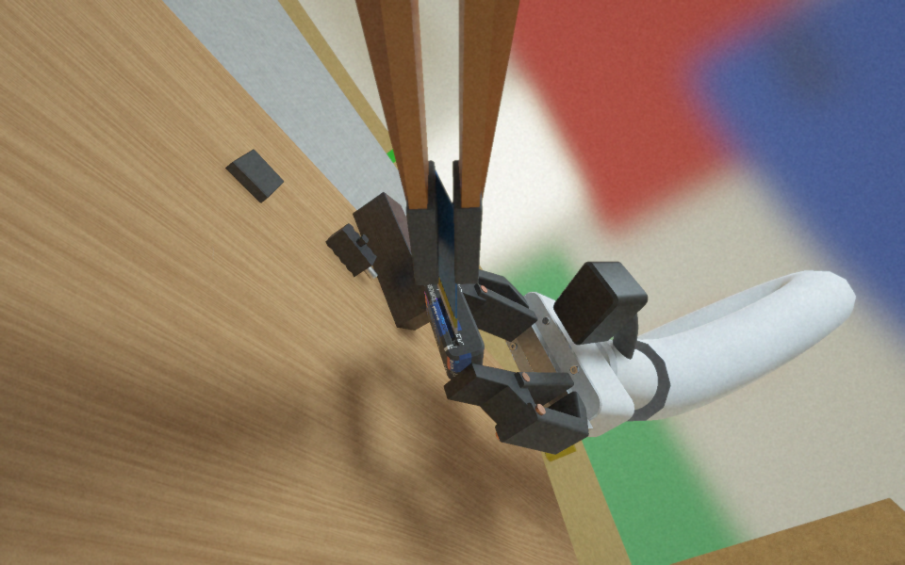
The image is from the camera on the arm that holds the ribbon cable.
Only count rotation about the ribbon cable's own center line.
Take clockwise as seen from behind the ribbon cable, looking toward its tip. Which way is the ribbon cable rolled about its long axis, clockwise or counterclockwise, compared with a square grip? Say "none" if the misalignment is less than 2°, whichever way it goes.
counterclockwise
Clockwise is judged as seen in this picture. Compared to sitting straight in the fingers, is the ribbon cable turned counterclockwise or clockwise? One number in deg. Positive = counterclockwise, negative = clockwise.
15.6
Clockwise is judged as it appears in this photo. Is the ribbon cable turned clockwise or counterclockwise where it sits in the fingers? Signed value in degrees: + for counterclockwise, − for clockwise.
15.6
